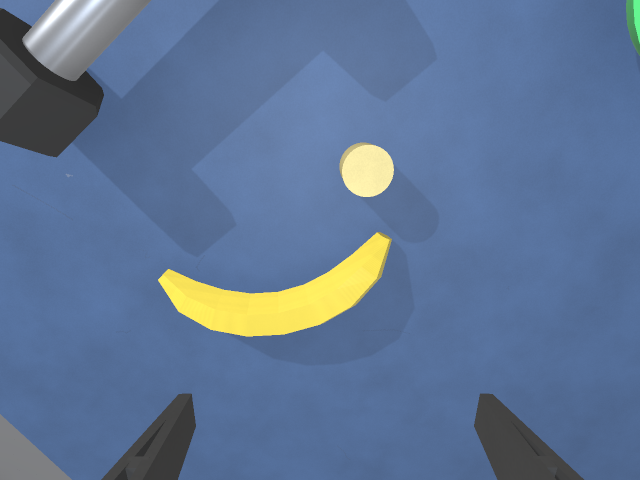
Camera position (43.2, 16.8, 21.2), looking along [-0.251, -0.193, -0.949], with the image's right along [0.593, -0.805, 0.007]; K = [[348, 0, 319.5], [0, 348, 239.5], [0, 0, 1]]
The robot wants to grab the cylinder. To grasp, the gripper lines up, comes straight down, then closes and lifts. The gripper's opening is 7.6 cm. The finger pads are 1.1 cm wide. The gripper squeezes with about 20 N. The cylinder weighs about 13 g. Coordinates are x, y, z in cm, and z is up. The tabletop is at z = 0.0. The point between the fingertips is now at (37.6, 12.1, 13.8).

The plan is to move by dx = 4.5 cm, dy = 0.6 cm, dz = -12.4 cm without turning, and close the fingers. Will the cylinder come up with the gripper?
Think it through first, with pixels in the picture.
Open fingertips: (297, 184) and (430, 185)
Their height above the table: 1.5 cm
Way in: clear.
The fingers overlap it by 0.9 cm from their tips.
Width at the pads: 2.6 cm
Once gripped, the pads press on it about 10° from head-on.
Weight: about 13 g
Center of mass: (365, 168), 0.9 cm horizontally from the middle of where it's gripped
The pads can hold that.
Answer: Yes.

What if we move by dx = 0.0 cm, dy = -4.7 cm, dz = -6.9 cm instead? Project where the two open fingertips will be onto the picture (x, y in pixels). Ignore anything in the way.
(327, 344) and (485, 344)

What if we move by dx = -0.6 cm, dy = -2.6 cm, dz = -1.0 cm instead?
(267, 436) and (507, 436)

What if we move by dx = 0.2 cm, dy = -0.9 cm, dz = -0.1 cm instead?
(227, 417) and (504, 417)
